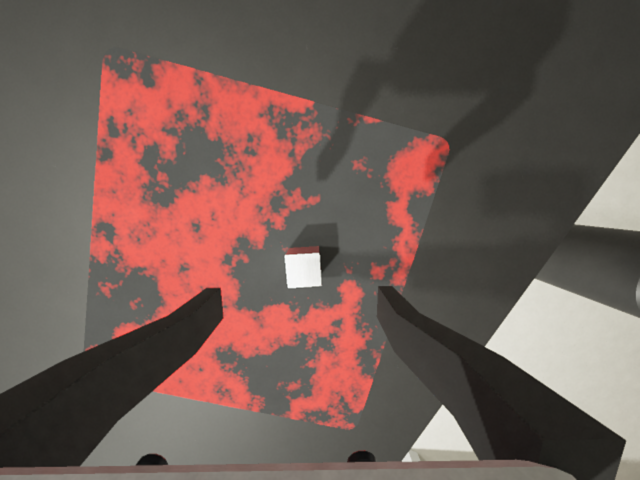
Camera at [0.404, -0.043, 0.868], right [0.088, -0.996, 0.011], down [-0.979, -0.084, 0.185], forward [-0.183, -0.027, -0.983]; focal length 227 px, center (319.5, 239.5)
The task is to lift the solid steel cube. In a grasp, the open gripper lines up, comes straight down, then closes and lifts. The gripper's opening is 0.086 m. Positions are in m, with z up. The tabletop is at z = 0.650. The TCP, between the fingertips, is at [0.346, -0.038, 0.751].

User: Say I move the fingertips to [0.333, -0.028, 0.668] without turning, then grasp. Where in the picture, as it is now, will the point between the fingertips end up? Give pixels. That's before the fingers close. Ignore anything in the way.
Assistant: [295, 274]

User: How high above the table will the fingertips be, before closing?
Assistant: 0.018 m

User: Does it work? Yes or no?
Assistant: Yes
